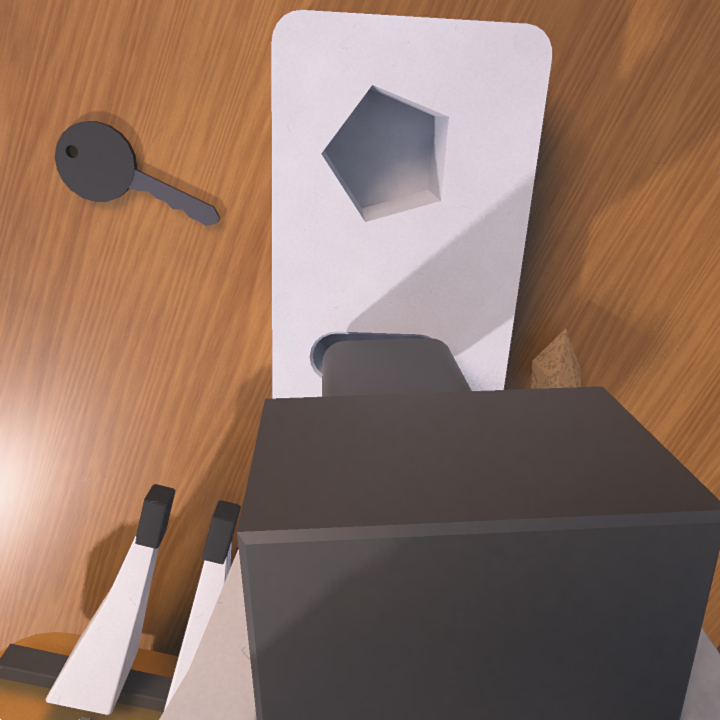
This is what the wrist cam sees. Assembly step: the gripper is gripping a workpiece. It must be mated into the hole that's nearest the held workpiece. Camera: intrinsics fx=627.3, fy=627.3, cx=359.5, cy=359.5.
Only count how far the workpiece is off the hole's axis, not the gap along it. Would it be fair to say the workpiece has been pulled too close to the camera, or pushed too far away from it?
pulled

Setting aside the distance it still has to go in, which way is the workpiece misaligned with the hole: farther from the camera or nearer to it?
Nearer

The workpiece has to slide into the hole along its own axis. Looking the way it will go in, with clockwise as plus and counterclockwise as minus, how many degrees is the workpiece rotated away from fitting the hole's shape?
-4°

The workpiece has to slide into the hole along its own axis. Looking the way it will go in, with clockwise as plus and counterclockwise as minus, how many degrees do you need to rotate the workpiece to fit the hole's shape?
+4°

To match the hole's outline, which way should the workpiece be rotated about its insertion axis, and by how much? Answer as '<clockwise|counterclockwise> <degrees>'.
clockwise 4

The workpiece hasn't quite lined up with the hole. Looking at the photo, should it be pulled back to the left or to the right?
It should be pulled back to the left.

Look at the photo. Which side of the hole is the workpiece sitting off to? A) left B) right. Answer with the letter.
B
